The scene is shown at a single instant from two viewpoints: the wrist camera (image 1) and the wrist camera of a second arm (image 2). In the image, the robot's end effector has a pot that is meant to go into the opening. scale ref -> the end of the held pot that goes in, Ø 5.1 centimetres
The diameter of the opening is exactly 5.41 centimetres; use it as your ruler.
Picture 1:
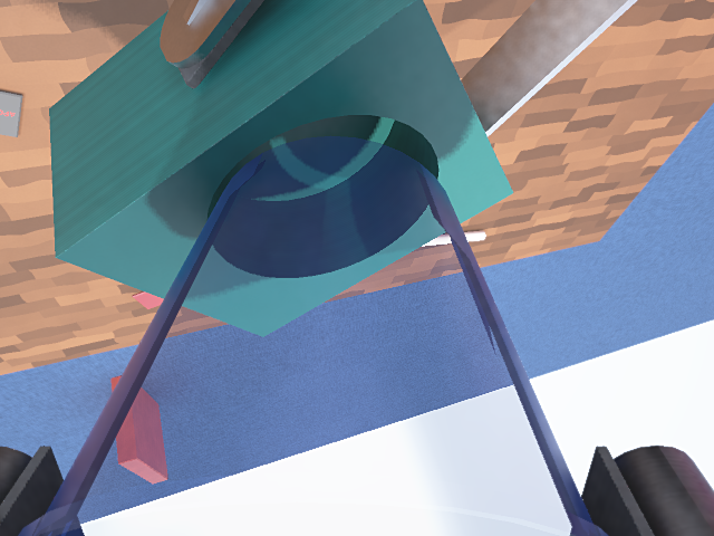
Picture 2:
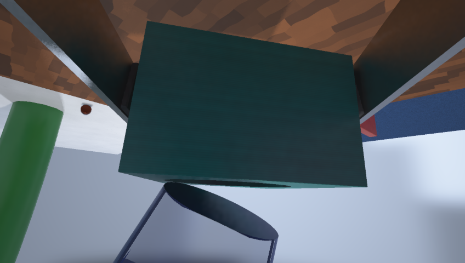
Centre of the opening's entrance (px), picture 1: x=328, y=209
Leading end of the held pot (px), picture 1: x=336, y=238
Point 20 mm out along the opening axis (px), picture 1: x=355, y=281
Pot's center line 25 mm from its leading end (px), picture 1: x=332, y=332
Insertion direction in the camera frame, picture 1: [-0.31, -0.81, 0.50]
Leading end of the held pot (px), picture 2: x=221, y=206
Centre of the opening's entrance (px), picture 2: x=227, y=183
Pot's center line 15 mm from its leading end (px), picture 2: x=206, y=241
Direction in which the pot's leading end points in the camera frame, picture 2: [0.40, -0.91, 0.14]
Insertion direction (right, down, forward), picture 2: [0.05, -0.96, 0.27]
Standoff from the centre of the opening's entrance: 9.5 mm
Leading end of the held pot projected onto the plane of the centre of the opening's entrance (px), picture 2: x=222, y=183
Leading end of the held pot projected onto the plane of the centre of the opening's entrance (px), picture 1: x=323, y=205

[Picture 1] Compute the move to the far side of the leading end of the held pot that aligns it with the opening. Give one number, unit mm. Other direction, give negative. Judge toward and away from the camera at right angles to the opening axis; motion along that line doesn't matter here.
+2.1

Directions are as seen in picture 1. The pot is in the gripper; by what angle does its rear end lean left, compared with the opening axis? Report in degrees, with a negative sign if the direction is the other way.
+16

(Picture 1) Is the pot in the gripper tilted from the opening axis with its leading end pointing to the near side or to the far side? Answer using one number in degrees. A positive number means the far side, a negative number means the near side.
+15

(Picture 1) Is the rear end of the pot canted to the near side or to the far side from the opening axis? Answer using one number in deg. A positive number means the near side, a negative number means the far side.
+15
